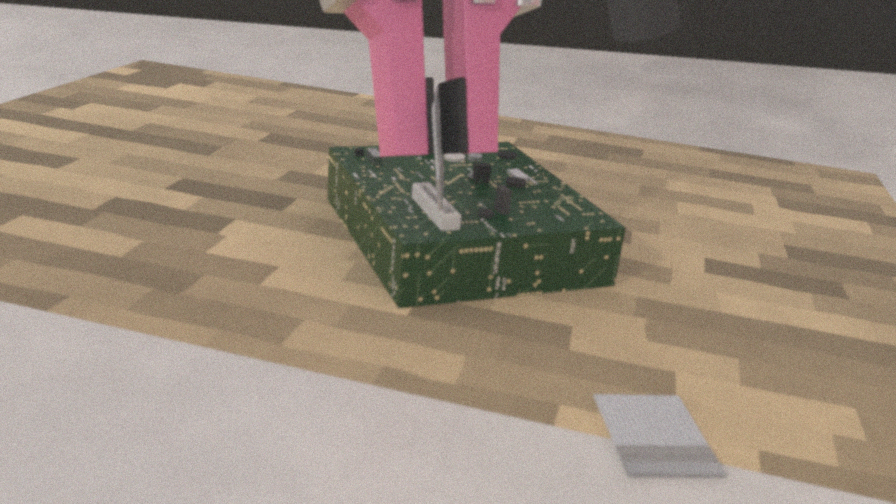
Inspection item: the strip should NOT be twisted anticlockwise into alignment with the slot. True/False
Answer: False
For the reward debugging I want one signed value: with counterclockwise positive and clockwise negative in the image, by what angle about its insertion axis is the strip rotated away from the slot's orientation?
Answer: -23°
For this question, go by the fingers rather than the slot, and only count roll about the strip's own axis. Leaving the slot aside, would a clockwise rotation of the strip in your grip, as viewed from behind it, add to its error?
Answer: Yes
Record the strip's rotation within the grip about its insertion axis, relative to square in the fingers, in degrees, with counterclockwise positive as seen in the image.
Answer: -23°
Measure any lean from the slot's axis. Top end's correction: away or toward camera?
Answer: away
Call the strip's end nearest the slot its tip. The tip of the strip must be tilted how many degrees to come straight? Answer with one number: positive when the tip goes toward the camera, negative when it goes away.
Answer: +2°
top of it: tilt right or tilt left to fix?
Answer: right
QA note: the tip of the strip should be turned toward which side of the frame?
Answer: Left
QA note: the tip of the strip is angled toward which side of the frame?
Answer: Right
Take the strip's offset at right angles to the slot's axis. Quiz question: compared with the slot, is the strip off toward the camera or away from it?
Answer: Toward it
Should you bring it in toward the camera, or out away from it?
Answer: Out away from it
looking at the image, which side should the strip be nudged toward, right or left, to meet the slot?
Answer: left
